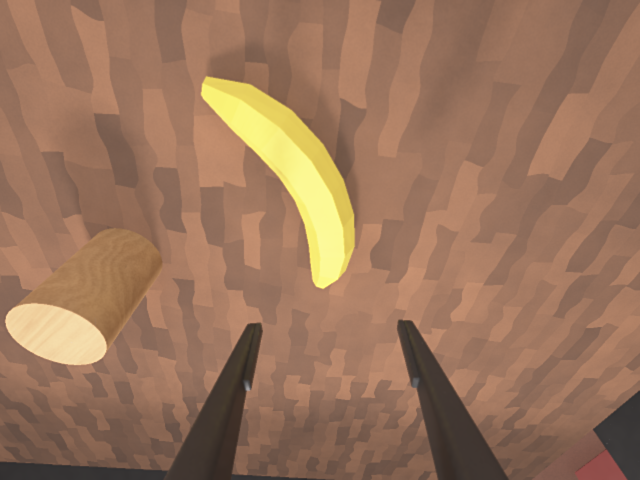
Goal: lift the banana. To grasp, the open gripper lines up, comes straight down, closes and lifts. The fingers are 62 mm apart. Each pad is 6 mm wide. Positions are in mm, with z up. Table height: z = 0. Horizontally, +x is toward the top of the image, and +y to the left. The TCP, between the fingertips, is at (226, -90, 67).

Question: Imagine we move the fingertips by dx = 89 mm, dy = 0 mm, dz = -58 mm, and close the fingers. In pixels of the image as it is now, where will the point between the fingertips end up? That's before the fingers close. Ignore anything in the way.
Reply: (330, 95)

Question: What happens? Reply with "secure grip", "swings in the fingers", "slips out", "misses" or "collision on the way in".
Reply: collision on the way in

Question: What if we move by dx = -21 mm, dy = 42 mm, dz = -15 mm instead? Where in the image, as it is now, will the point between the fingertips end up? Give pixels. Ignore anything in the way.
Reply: (249, 330)

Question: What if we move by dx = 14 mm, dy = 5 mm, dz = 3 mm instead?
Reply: (318, 308)

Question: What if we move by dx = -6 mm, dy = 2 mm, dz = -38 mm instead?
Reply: (323, 280)

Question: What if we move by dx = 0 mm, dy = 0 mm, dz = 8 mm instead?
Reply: (329, 340)

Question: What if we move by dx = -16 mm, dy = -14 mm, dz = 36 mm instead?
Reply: (366, 425)

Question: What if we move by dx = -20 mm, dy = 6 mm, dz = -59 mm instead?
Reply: (318, 276)

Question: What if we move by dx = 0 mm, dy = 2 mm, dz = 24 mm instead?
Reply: (326, 372)

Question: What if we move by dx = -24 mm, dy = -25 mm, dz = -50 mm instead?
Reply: (365, 289)
